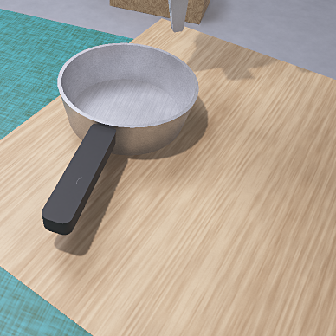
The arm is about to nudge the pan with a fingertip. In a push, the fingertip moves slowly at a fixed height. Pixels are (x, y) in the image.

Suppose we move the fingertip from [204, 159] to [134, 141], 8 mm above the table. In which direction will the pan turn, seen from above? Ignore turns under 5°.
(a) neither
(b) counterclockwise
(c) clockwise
c
